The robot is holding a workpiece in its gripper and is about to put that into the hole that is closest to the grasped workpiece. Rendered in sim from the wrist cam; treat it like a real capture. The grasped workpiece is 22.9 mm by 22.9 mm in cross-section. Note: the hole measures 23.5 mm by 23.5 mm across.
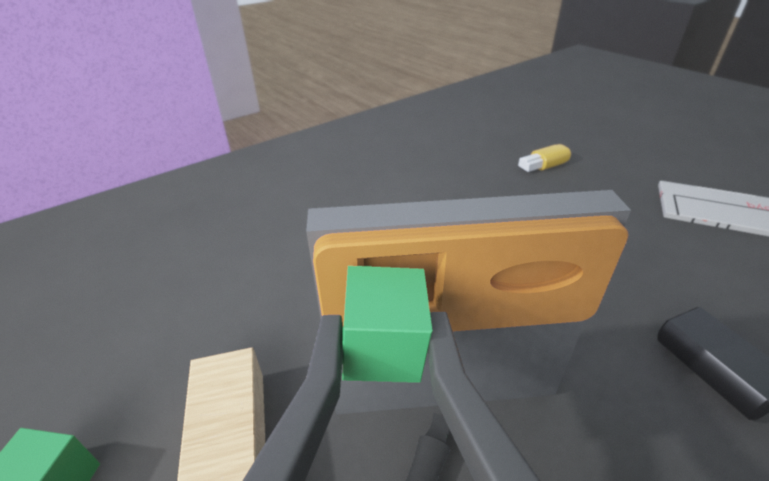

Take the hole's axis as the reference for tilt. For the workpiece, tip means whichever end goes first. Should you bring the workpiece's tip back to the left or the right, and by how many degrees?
The left, 4°
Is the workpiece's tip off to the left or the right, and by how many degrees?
The right, 4°
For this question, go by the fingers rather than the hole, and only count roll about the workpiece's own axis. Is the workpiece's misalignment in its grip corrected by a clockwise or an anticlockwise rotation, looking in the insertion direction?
Anticlockwise
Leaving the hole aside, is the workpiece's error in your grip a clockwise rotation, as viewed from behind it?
Yes
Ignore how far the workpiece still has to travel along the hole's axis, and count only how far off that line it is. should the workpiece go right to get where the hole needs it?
yes
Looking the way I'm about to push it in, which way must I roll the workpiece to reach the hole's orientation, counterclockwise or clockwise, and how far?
Counterclockwise, 5°.
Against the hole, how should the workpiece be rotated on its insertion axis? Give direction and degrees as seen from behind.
Anticlockwise 5°
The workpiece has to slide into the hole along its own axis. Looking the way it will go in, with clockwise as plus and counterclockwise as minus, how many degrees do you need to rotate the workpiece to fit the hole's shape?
-5°
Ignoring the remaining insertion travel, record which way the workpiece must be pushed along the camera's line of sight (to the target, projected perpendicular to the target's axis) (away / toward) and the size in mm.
Away, 2 mm
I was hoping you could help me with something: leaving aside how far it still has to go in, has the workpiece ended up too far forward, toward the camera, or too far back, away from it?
forward
